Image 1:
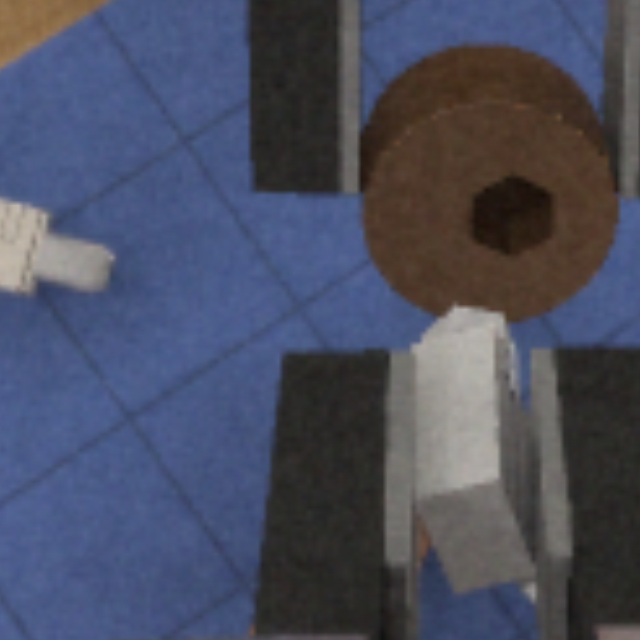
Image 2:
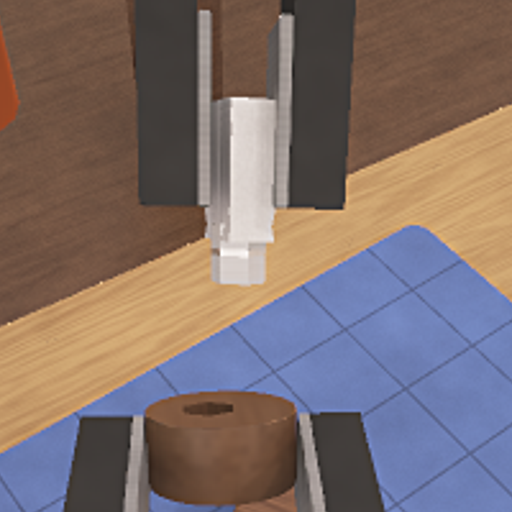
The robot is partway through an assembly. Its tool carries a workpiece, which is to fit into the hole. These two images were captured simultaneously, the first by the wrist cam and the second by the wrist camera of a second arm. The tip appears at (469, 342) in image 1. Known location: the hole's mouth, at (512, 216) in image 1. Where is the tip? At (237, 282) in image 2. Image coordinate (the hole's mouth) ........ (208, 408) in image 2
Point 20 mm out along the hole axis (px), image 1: (526, 306)
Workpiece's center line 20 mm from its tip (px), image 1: (473, 453)
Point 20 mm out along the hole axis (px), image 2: (204, 312)
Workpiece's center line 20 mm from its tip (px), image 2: (239, 176)
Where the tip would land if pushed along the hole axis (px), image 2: (240, 406)
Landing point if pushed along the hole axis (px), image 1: (456, 224)
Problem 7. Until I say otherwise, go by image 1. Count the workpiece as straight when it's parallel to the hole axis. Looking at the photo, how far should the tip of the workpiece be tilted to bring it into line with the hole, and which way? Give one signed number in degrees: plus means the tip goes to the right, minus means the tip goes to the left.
-2°
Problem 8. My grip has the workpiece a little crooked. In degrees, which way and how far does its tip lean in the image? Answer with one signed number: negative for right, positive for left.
-2°
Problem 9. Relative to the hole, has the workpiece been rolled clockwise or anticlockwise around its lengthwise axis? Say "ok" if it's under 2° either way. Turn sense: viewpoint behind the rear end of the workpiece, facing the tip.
Anticlockwise
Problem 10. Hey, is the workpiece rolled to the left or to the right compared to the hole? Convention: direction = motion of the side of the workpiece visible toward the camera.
Left
